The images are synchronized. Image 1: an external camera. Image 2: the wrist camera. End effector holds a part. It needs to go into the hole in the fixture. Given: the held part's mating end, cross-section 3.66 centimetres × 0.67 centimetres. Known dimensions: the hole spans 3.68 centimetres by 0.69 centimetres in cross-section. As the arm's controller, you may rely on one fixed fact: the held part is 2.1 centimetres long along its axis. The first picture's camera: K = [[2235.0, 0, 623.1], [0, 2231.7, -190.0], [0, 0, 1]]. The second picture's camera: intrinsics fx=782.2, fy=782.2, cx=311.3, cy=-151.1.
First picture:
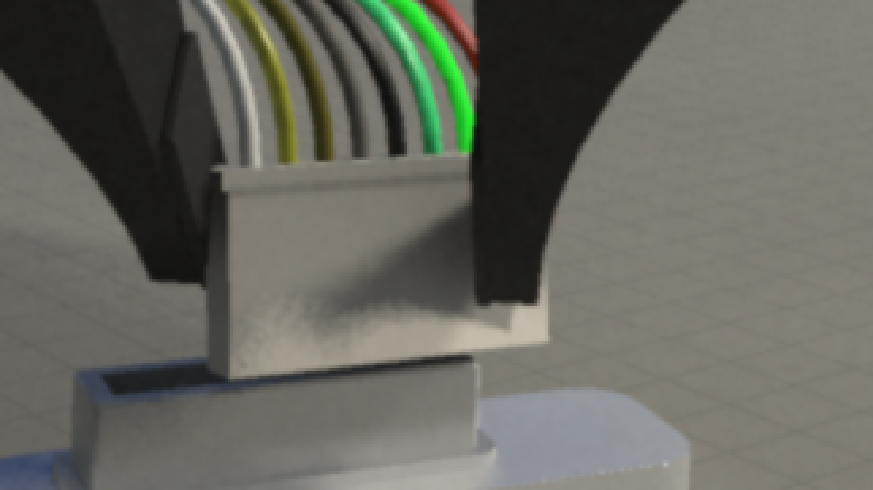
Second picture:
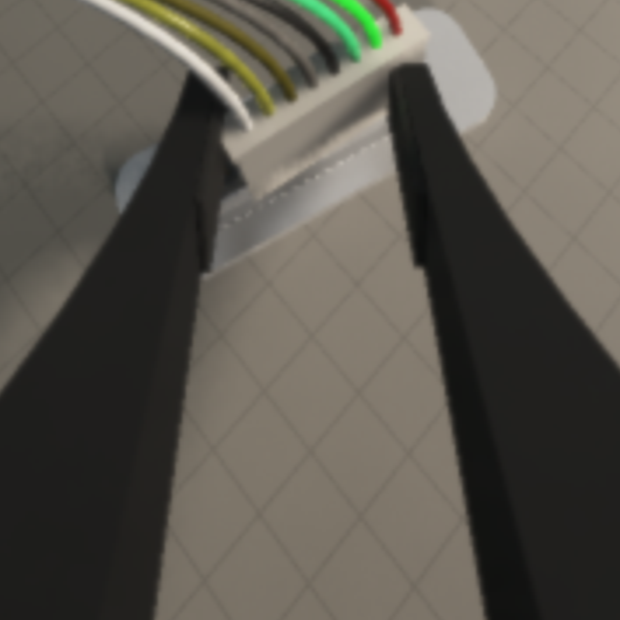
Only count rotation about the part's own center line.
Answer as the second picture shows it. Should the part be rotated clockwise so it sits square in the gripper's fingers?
Yes
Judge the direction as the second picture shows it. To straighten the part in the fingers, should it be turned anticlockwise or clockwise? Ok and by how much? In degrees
31 degrees clockwise
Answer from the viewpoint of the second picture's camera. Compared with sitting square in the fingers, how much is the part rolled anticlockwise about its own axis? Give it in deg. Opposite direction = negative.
31
